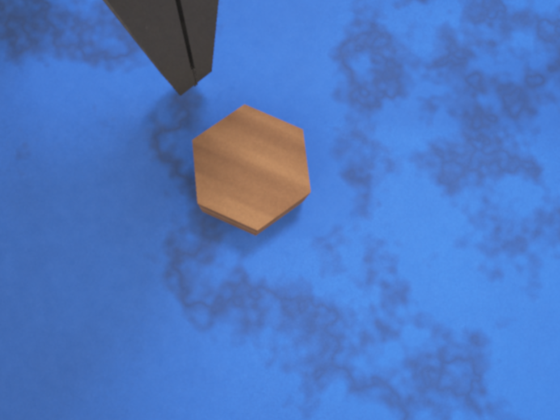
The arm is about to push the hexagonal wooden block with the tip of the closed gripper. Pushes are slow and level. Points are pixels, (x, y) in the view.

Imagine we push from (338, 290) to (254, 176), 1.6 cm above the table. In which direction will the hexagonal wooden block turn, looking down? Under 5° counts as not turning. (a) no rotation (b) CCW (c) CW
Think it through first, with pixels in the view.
In the view, it goes mostly up.
The center of mass is at (250, 172).
The push's line passes through the center of mass.
Pushing up, through the center of mass, slides it with almost no turn.
Answer: a
